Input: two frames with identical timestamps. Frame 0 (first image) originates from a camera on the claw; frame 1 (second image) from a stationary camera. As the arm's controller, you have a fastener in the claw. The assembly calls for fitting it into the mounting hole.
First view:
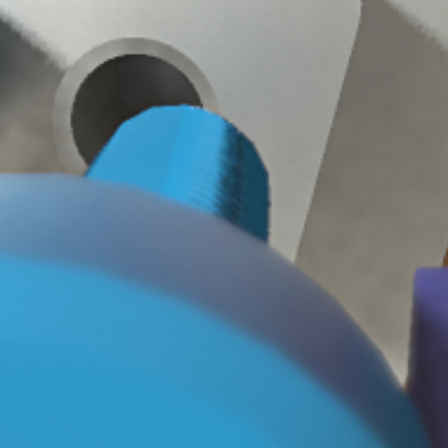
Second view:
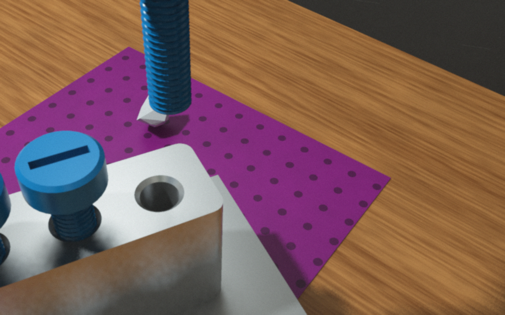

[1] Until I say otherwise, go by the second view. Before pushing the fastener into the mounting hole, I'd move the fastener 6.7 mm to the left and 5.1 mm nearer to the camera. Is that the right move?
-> Yes. It's already straight, so go ahead.
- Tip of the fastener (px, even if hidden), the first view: (181,193)
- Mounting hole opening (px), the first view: (136,126)
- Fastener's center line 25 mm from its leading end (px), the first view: (157,262)
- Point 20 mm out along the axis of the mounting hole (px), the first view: (117,154)
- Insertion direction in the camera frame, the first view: [0.01, -0.39, 0.92]
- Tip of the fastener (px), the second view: (170,101)
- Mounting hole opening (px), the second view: (159,193)
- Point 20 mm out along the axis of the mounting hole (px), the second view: (156,158)
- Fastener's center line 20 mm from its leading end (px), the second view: (167,57)
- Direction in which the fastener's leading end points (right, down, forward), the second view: [-0.05, 0.71, 0.70]
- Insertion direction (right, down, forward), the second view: [-0.05, 0.71, 0.70]
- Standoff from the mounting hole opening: 43.7 mm
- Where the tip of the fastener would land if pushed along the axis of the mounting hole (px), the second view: (175,182)
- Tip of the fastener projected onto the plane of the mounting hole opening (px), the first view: (206,121)
